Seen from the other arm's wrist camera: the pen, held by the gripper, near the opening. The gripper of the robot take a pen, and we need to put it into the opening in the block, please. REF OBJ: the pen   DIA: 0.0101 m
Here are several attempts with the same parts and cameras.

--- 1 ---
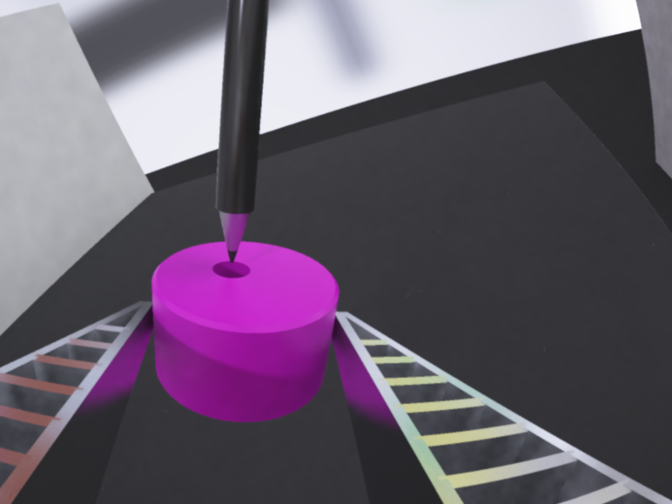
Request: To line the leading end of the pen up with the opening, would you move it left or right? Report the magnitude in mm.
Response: 0.0 mm
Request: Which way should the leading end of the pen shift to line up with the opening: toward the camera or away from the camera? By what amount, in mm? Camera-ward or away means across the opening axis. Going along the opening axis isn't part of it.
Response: 0.0 mm
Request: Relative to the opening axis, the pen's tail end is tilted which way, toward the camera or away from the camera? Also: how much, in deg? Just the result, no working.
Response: 0°
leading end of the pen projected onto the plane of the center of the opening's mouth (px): (231, 269)
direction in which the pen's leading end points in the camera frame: [-0.07, 0.95, 0.31]

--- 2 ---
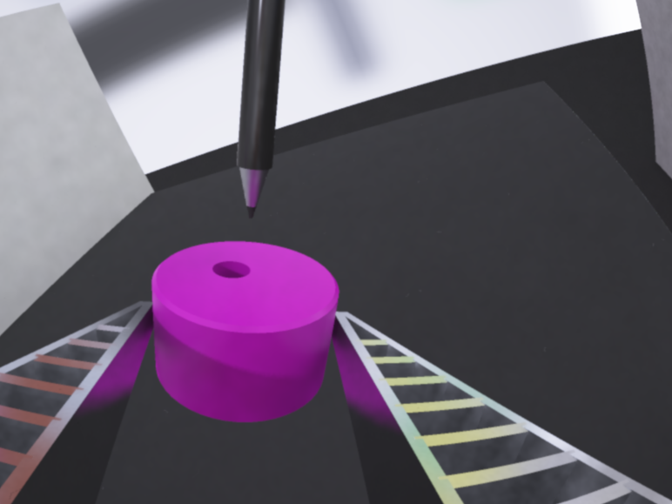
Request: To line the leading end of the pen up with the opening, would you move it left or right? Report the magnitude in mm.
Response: left, 4.5 mm
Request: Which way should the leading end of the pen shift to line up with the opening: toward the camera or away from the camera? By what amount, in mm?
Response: toward, 12.0 mm
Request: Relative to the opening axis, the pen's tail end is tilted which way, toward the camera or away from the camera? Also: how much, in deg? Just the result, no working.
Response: 0°
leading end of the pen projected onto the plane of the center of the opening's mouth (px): (248, 252)
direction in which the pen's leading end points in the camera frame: [-0.07, 0.95, 0.31]

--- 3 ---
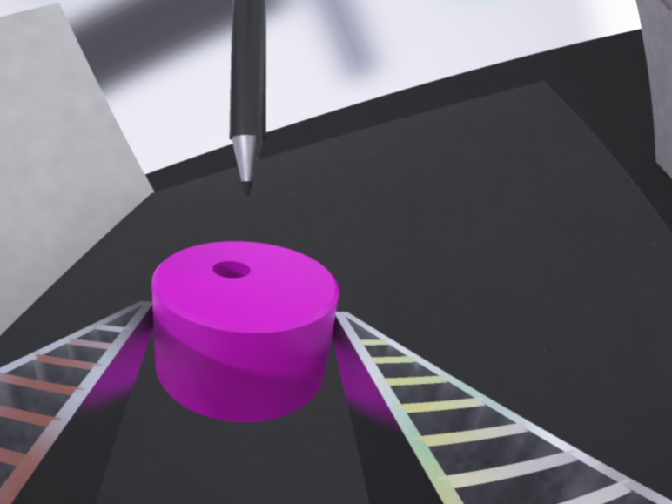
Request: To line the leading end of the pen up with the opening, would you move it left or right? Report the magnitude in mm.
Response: left, 3.0 mm
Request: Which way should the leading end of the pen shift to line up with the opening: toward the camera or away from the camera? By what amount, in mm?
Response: toward, 3.1 mm
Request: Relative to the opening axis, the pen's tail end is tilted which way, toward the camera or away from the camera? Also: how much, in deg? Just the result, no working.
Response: away, 22°
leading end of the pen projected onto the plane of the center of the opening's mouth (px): (242, 265)
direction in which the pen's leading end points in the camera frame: [-0.01, 1.00, -0.06]

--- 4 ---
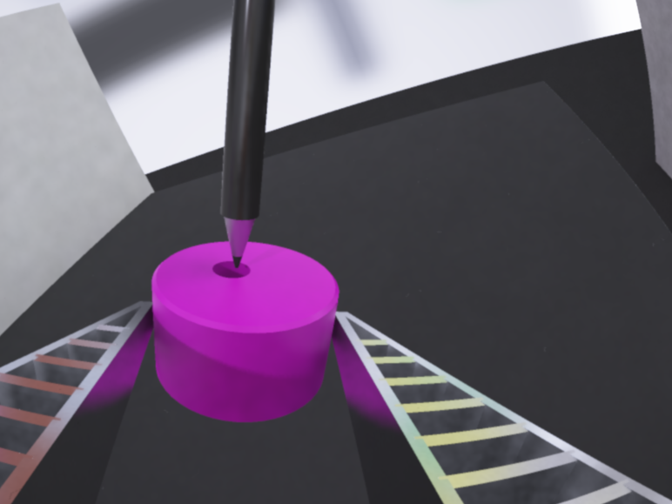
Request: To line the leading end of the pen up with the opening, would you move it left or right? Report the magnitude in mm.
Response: left, 1.4 mm
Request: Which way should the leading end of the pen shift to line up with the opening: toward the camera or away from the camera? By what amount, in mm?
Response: away, 0.3 mm
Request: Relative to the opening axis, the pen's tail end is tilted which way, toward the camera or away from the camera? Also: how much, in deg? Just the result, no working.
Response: 0°
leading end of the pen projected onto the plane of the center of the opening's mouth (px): (236, 270)
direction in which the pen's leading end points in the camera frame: [-0.07, 0.95, 0.31]

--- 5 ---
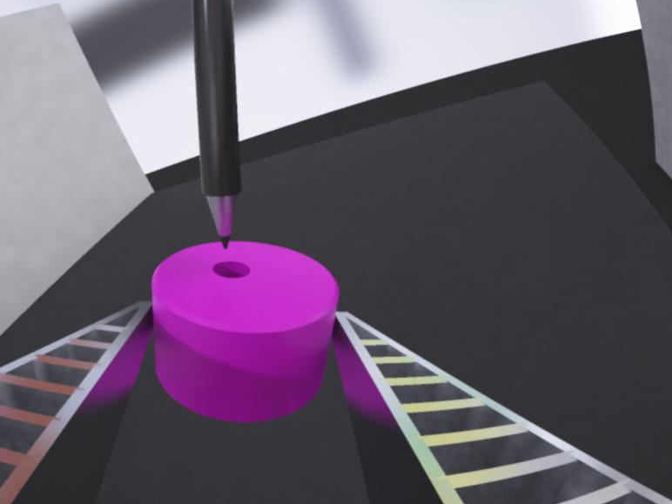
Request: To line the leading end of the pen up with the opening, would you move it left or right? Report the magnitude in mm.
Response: right, 1.9 mm
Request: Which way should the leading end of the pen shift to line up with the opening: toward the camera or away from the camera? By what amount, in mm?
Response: away, 0.8 mm
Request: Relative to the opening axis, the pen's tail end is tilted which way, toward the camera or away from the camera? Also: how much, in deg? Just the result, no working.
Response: away, 2°
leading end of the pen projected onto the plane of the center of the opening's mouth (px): (224, 270)
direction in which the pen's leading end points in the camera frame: [0.04, 0.96, 0.28]

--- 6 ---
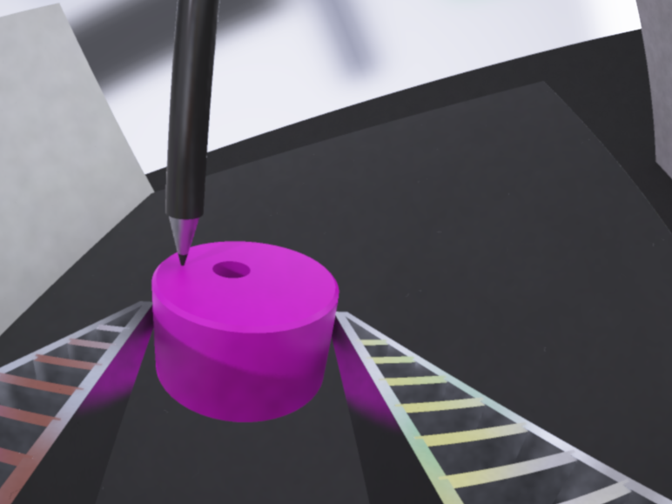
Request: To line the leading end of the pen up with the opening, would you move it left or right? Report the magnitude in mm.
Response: right, 13.5 mm
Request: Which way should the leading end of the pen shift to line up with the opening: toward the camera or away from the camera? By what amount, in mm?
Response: toward, 1.4 mm
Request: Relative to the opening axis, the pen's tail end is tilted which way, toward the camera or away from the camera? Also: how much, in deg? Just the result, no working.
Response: toward, 2°
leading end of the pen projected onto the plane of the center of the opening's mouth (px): (182, 265)
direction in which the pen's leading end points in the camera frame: [-0.10, 0.94, 0.33]

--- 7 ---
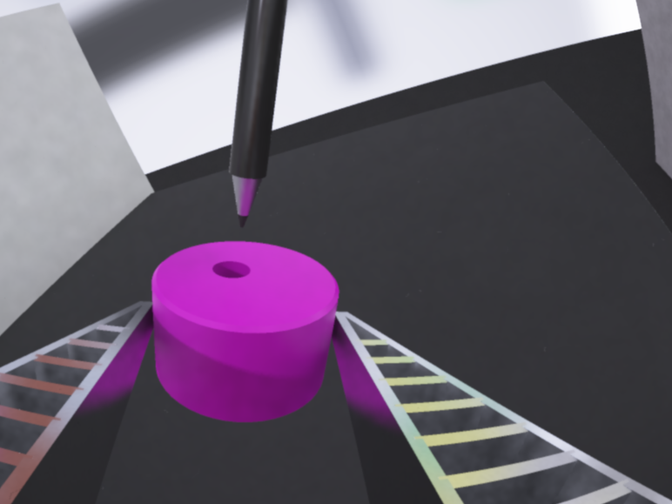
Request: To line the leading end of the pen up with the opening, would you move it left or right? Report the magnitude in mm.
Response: left, 2.2 mm
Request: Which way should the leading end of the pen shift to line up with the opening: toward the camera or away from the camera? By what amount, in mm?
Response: toward, 6.5 mm
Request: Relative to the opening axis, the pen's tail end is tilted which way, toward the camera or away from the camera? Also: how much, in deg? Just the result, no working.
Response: toward, 2°
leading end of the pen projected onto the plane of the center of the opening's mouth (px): (239, 259)
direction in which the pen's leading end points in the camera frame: [-0.11, 0.93, 0.34]
